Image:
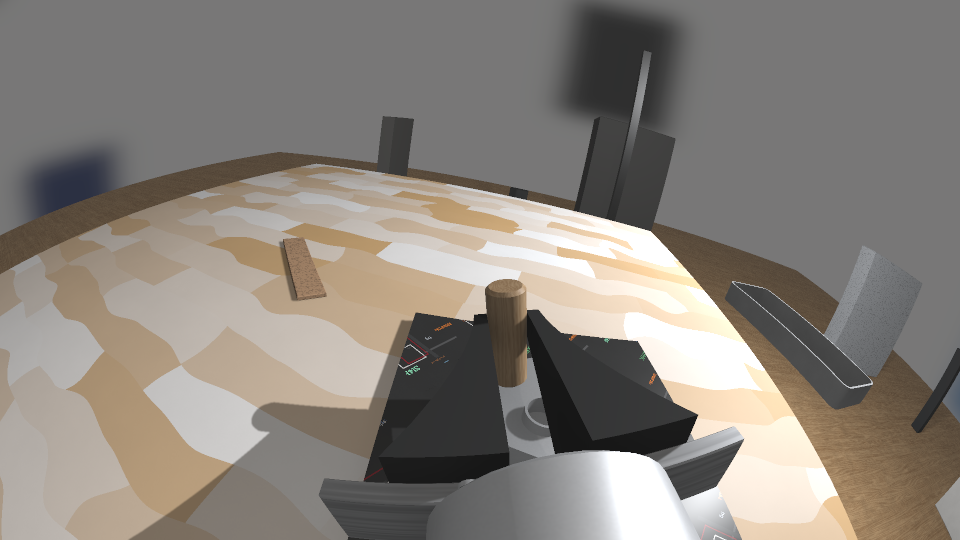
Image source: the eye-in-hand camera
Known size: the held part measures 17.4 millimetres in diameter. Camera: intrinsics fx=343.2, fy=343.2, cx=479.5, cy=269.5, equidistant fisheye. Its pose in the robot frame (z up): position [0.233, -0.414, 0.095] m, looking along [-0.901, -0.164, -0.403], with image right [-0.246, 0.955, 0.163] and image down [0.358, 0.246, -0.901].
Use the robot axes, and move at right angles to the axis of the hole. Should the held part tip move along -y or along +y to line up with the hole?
+y
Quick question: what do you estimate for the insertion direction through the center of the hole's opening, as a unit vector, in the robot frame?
[0.00, 0.00, -1.00]
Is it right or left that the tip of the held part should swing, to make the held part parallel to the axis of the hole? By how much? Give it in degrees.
left, 13.9°
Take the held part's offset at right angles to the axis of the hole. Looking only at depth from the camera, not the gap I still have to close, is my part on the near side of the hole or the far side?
It's on the far side.
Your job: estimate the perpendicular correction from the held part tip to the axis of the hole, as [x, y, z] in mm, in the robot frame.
[14.0, 20.7, 0.0]
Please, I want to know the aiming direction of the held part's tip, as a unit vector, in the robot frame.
[0.00, 0.24, -0.97]
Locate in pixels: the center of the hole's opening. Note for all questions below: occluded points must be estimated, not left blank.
(546, 411)
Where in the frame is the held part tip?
(509, 378)
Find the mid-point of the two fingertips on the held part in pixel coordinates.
(506, 321)
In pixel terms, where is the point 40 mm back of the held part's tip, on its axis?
(506, 304)
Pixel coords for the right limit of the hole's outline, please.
(564, 416)
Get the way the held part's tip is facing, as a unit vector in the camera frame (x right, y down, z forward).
[0.07, 0.93, 0.35]
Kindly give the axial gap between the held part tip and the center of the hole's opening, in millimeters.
1.9 mm
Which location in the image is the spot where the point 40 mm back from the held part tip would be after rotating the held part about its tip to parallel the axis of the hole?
(528, 308)
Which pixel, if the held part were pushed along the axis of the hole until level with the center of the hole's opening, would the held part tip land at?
(508, 380)
